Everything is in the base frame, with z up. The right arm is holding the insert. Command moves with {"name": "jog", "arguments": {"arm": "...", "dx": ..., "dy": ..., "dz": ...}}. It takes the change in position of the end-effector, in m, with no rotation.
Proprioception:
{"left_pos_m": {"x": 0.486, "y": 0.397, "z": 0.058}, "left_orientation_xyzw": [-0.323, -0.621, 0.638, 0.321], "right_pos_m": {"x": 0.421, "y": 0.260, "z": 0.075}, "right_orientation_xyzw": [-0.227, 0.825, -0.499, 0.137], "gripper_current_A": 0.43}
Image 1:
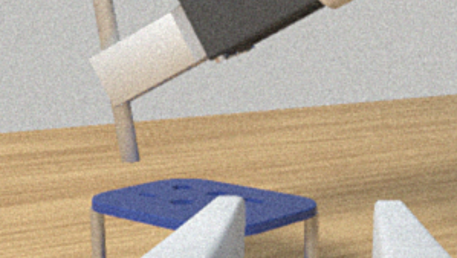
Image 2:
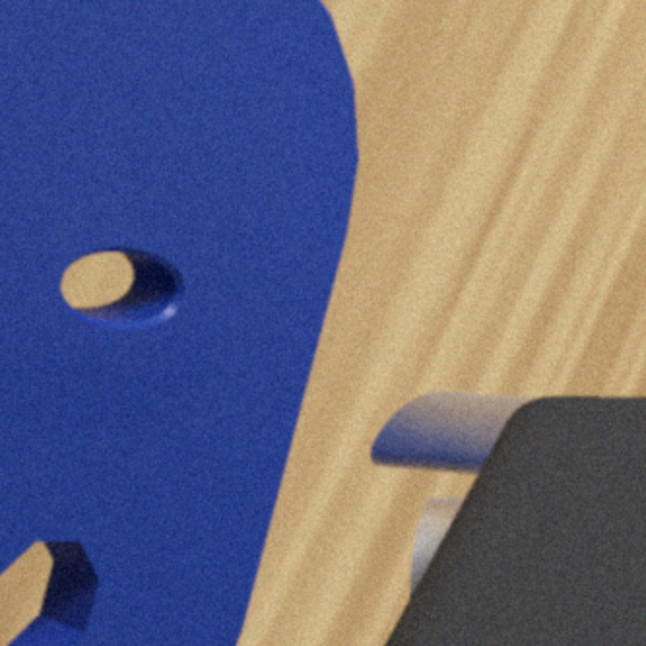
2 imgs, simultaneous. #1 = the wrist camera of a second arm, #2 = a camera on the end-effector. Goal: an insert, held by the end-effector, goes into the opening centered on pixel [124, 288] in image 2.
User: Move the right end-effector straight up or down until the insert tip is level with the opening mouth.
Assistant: {"name": "jog", "arguments": {"arm": "right", "dx": 0.000, "dy": 0.000, "dz": -0.010}}
